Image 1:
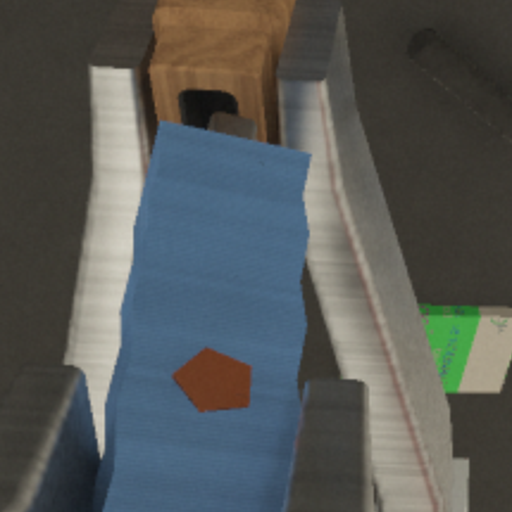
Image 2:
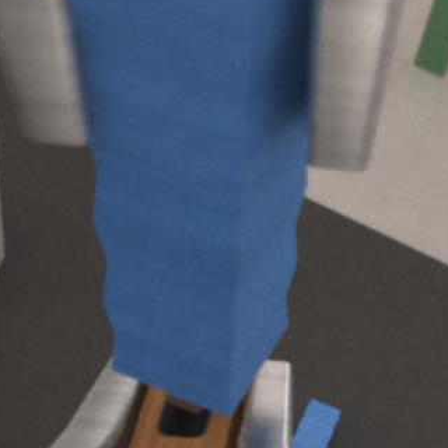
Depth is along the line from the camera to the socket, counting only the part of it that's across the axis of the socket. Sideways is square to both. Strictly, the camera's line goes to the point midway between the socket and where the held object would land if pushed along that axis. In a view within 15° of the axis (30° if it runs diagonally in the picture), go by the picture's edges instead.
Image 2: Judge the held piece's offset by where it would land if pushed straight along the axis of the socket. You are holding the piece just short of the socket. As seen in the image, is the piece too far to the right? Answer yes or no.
Yes

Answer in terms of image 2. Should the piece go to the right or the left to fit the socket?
It should go to the left.

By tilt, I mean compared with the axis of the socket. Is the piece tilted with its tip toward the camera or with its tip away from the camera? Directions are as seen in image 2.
It's tilted 2° with its tip away from the camera.

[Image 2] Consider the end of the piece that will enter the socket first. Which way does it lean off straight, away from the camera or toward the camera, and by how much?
Away from the camera, 2°

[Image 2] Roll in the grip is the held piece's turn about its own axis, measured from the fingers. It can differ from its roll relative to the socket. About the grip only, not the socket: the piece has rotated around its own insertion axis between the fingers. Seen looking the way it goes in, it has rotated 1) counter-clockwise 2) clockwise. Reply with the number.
2

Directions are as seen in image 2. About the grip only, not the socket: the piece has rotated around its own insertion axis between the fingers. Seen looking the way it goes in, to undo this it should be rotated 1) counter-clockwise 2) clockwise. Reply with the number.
1

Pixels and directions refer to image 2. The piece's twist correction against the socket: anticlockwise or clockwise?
The twist correction is anticlockwise.

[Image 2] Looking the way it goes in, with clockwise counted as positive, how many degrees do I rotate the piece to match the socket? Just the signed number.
-17

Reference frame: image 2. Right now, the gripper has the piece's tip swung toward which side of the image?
Left

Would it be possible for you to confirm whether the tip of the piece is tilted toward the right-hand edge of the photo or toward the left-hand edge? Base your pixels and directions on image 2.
It is tilted toward the left-hand edge.

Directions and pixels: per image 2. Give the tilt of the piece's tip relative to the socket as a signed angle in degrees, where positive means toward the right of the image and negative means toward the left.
-5°
